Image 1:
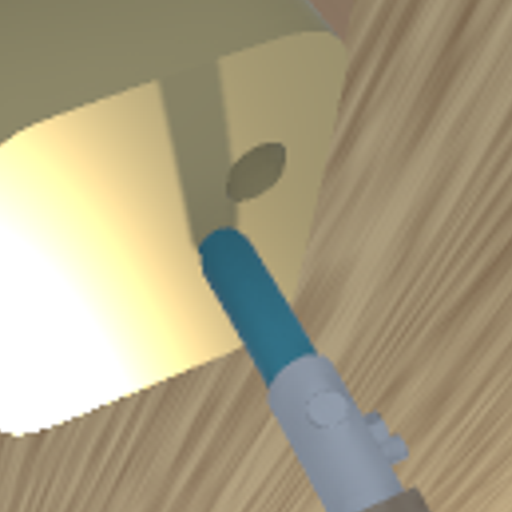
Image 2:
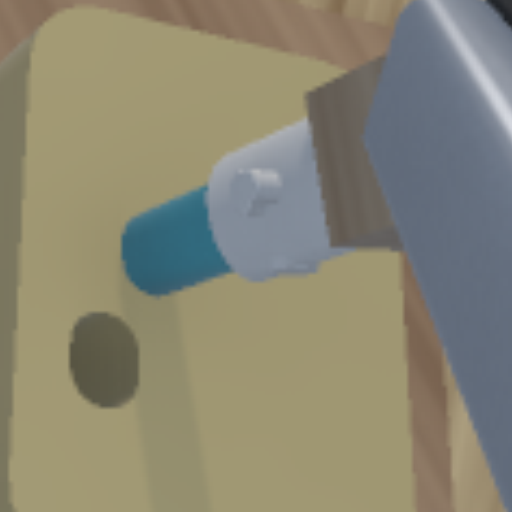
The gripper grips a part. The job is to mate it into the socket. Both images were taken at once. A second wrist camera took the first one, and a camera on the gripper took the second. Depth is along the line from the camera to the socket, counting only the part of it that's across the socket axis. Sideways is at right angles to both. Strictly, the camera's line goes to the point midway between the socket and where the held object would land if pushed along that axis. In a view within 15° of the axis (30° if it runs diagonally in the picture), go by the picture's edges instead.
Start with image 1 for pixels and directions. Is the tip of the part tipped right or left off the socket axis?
right
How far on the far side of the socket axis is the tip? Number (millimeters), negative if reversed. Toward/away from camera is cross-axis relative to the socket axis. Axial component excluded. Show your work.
Image 1: tip at (219, 246), socket at (256, 172)
Image 2: tip at (143, 257), socket at (104, 359)
Let g be the gap along the axis, d the offset away from image 1's camera, and s the offset to the right in image 1
s ≈ -7.4 mm
In image 1 it looks 4.1 mm out along the axis: 0.87 g + 0.49 d + 0.01 s = 4.1
In image 2 it looks -6.6 mm across the axis (down is positive): -0.99 d - 0.16 s = -6.6
Solving: g = 0.4 mm, d = 7.9 mm
=> 7.9
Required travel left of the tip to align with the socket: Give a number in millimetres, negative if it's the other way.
-7.4
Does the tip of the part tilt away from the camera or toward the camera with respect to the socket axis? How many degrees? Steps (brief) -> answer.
If it were straight, the part would be seen about 62° from end-on
It's seen about 59° from end-on
Its tail end leans 62 - 59 = 3° toward the camera, so its tip points away from the camera
=> away, 3 degrees
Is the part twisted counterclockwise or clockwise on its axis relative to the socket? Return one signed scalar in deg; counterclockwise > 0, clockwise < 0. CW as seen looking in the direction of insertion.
10
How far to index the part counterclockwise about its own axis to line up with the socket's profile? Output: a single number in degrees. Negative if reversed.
-10
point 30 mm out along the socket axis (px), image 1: (419, 419)
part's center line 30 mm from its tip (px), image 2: (325, 185)
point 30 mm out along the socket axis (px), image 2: (267, 282)
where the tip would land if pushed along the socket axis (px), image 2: (141, 259)
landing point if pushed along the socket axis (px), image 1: (217, 243)
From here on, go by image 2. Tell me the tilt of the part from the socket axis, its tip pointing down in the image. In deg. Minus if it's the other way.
-4
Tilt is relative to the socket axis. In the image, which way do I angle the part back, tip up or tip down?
Tip down
